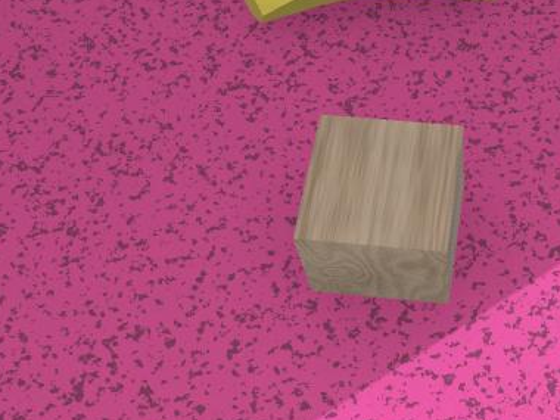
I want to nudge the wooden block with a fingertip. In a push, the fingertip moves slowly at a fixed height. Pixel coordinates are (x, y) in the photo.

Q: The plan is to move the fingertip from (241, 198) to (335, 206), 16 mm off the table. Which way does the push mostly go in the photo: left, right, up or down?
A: right

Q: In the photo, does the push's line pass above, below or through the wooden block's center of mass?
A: Through it

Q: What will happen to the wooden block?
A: It slides along with almost no turn.
